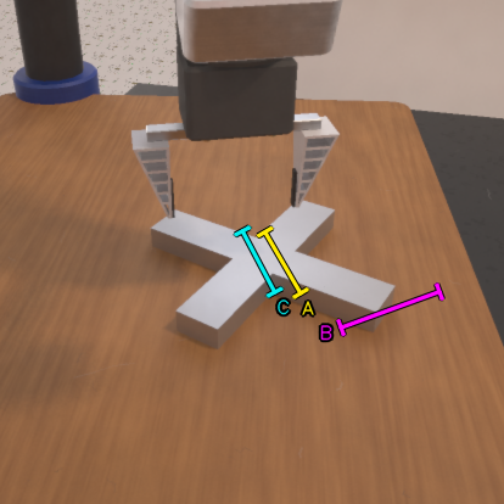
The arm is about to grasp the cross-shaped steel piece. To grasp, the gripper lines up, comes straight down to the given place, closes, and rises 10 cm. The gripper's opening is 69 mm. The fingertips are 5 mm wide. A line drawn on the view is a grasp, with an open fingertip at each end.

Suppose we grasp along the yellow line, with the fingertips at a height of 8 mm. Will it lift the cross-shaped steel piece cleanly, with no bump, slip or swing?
No.
